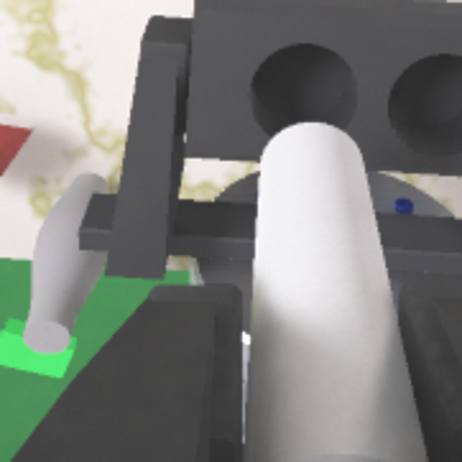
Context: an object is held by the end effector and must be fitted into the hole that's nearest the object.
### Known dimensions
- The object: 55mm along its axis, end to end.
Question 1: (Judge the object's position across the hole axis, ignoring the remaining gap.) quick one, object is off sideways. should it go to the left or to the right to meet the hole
to the right

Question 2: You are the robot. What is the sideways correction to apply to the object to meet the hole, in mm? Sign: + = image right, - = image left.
+1.0 mm

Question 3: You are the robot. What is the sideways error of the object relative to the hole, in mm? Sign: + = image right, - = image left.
-1.0 mm

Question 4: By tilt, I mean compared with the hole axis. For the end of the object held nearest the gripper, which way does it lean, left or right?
left

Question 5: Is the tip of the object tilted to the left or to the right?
The tip is tilted to the right.

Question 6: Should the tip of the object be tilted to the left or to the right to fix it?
The tip should be tilted to the left.

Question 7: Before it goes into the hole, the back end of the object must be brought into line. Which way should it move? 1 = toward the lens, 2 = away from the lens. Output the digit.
1

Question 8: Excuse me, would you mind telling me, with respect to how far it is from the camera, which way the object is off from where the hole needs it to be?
Too far from the camera

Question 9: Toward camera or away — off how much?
3.5 mm away from the camera.
